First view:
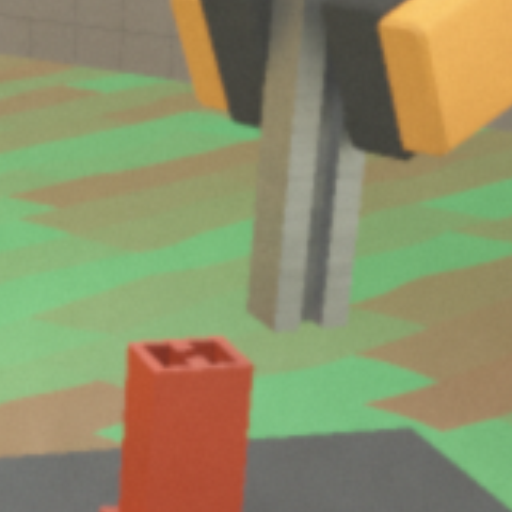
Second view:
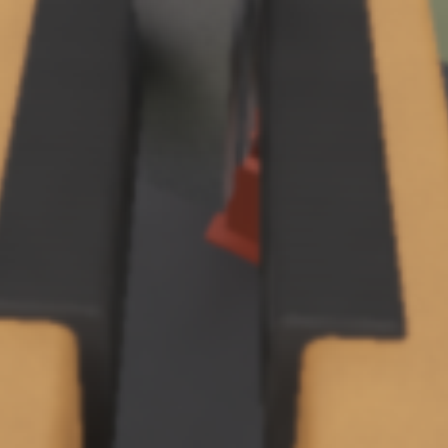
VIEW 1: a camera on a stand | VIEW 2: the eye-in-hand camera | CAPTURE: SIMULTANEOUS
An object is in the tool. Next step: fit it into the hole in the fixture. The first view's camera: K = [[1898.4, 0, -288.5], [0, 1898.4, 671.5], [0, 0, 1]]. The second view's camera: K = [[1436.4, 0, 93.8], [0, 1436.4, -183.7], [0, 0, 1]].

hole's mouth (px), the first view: [189, 353]
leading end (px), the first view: [295, 318]
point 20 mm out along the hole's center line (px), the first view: [200, 195]
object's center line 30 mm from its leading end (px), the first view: [319, 64]
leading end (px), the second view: [200, 162]
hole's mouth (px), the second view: [301, 137]
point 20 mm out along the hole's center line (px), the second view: [313, 63]
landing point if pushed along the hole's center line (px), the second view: [200, 183]
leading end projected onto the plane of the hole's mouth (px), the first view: [291, 367]
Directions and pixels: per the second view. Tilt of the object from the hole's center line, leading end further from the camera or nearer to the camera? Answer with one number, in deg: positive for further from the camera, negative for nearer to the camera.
0
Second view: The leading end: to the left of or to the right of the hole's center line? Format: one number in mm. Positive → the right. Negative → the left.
-11
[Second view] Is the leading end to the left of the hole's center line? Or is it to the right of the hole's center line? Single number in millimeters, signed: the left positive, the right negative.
11
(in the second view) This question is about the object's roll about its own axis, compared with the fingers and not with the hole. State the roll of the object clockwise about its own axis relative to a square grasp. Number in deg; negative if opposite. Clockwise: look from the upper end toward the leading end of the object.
21
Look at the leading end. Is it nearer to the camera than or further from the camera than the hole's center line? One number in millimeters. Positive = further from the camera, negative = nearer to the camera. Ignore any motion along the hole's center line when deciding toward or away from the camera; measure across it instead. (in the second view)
-7
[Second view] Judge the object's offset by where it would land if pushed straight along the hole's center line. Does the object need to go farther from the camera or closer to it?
Farther from the camera, by 7 mm.
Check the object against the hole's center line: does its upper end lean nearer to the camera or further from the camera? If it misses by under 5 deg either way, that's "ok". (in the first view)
ok
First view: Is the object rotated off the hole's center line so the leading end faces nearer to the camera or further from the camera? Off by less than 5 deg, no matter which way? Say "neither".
neither
